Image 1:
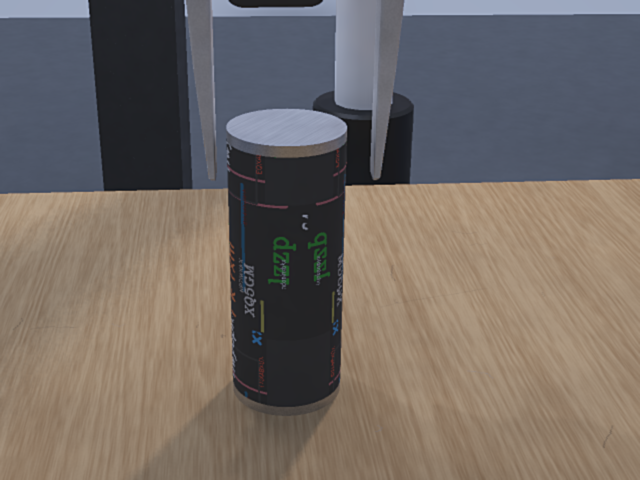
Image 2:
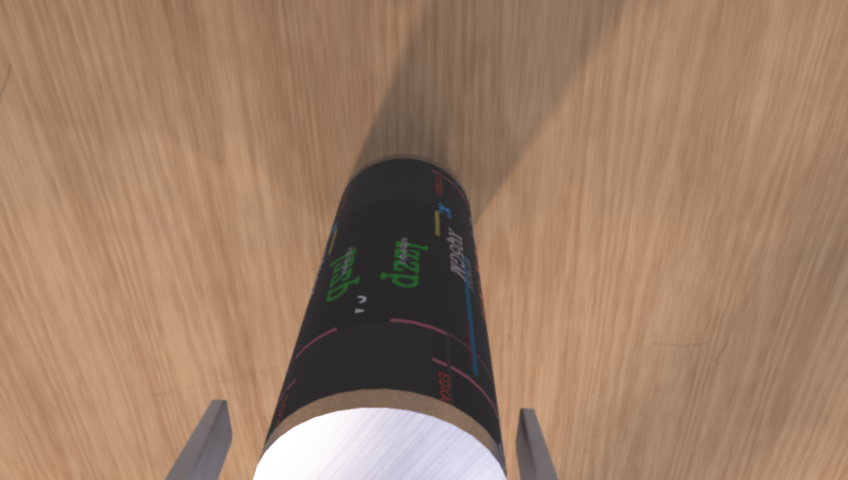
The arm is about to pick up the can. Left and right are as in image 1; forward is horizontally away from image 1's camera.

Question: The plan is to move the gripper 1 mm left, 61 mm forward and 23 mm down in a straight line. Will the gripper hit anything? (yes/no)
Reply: no
